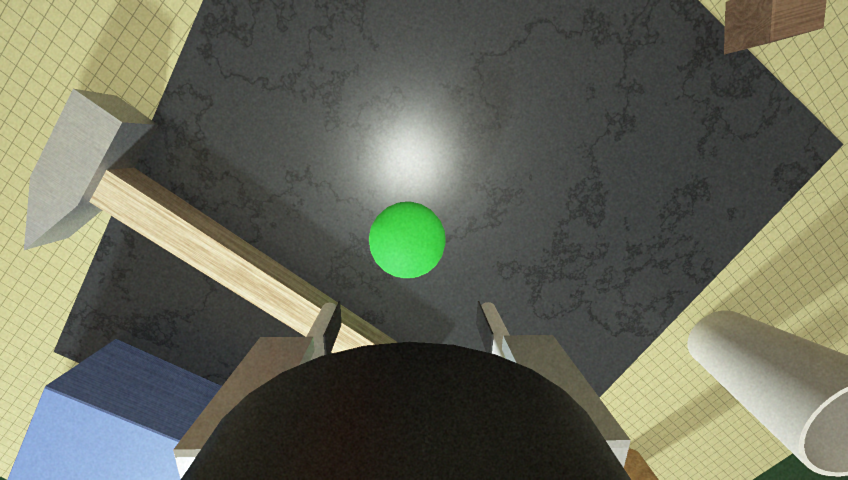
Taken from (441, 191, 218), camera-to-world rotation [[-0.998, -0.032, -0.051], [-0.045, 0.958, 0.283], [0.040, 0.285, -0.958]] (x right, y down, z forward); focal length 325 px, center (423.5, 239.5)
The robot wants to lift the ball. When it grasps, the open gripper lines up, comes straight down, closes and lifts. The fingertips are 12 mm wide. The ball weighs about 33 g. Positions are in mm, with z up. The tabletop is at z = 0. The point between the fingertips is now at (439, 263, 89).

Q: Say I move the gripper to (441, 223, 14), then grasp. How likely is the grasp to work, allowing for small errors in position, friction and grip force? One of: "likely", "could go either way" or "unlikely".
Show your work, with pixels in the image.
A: Open fingertips: (359, 196) and (455, 197)
Their height above the table: 14 mm
Way in: clear.
The fingers overlap it by 22 mm from their tips.
They only catch its edge, so the first finger pushes it aside.
Answer: unlikely

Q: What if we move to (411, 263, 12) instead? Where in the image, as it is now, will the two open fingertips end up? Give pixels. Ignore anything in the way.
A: (406, 256) and (495, 256)

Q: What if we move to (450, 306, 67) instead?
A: (329, 364) and (441, 363)
